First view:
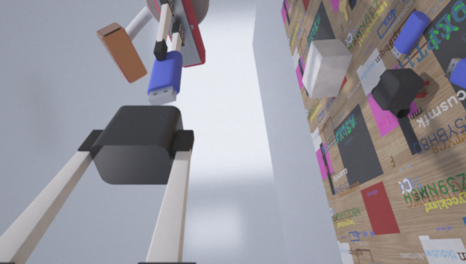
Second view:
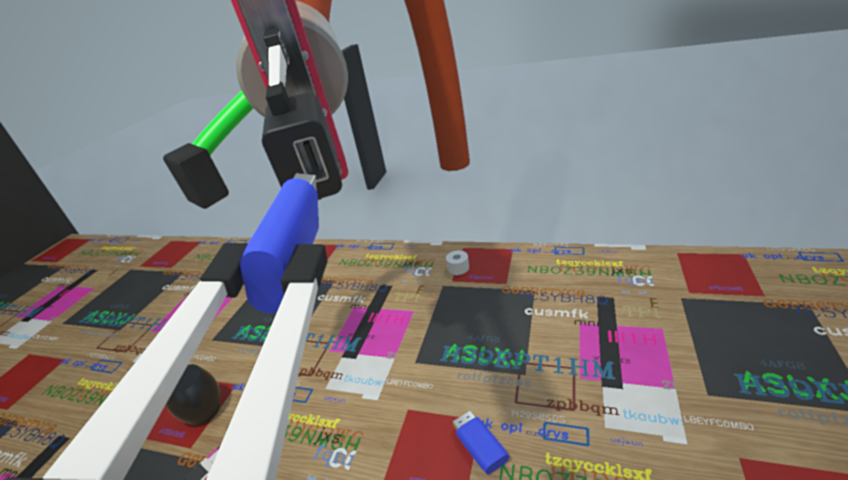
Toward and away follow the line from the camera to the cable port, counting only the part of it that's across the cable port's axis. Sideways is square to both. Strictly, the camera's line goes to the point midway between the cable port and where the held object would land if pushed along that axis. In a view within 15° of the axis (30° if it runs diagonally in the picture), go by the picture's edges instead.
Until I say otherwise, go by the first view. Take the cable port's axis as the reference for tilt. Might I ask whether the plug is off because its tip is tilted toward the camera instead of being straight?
No
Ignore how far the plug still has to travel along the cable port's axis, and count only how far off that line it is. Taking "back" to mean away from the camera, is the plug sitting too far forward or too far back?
too far forward
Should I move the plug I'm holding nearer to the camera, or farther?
I should move it farther.
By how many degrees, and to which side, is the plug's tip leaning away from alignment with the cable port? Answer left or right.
10.4 degrees, right
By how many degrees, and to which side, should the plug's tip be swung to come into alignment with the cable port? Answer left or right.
10.4 degrees, left
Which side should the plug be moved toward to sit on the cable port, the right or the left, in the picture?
right
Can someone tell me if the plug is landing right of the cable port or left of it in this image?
It's landing left of it.
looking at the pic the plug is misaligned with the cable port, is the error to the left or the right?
to the left
